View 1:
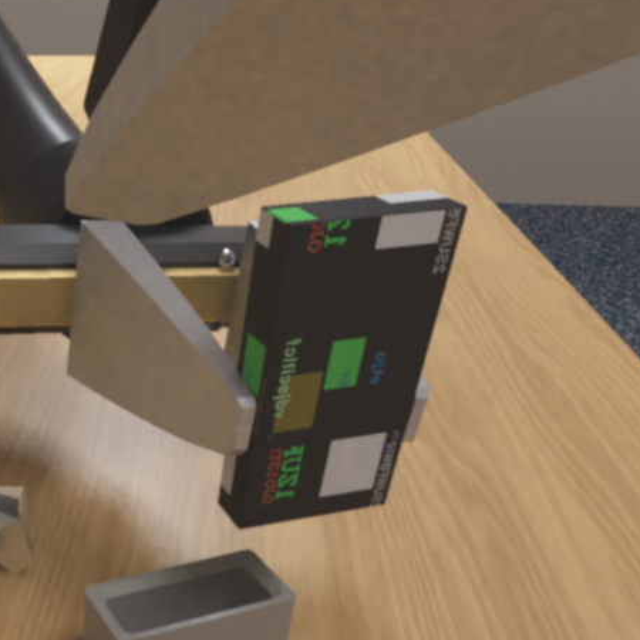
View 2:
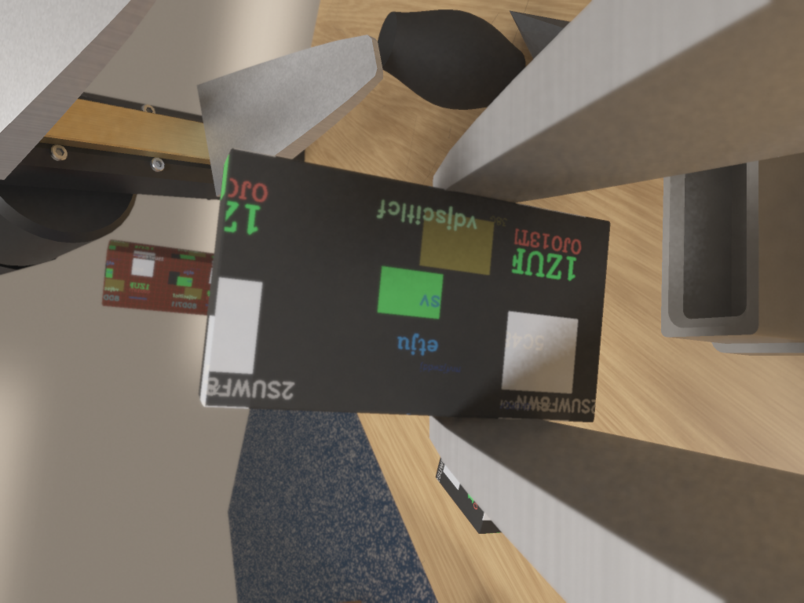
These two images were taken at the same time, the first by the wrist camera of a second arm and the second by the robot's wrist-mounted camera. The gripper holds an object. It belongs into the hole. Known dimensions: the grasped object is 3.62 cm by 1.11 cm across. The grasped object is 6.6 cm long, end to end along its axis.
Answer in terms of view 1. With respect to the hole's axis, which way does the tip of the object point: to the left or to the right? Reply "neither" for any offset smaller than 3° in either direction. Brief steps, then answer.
Tip at [300, 504]
50 mm back along its center line: [345, 291]
If it were straight, that would be at [340, 288]
The difference has a component of 5.9 px to the right
At about 5.43 px/mm, that's 5.9 / 5.43 = 1.1 mm
Its rear end leans asin(1.1 / 50) = 1° that way, so its tip points to the left
Answer: neither
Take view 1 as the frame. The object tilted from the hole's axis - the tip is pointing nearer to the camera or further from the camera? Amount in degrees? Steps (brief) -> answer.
If it were straight, the object would be seen about 59° from end-on
It's seen about 57° from end-on
Its rear end leans 59 - 57 = 2° nearer to the camera, so its tip points further from the camera
Answer: 2° further
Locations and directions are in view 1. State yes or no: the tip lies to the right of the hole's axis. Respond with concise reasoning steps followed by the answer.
Tip at [300, 504], hole at [189, 592]
Gap along the axis ≈ 24.1 mm
Pushed straight in, it lands at [285, 588]
Its miss has a component of 94.5 px to the right
Scale that way ≈ 4.3 px/mm
Offset = 94.5 / 4.3 = 22.0 mm
Answer: yes
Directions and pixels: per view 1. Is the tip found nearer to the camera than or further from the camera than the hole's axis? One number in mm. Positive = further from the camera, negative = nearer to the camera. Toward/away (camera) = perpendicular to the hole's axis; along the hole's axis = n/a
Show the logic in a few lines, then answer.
View 1: tip at [300, 504], hole at [189, 592]
View 2: tip at [583, 320], hole at [706, 218]
Let g be the gap along the axis, d the offset away from view 1's camera, and s the offset to the right in view 1
s ≈ 22.0 mm
In view 1 it looks 22.8 mm out along the axis: 0.79 g + 0.61 d - 0.04 s = 22.8
In view 2 it looks 14.2 mm out along the axis: 0.66 g - 0.73 d + 0.17 s = 14.2
Solving: g = 24.2 mm, d = 7.5 mm
Answer: +7.5
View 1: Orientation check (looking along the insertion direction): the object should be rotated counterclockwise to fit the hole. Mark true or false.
True
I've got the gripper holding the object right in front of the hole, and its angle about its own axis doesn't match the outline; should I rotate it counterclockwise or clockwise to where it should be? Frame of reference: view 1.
Rotate it 4° counterclockwise.
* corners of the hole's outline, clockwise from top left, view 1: [102, 593], [245, 559], [276, 591], [127, 629]
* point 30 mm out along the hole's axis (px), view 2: [587, 190]
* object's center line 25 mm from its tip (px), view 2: [464, 306]
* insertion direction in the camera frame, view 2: [0.91, 0.11, 0.40]
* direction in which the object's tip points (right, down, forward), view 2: [0.92, 0.11, 0.37]
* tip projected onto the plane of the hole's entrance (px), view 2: [676, 331]
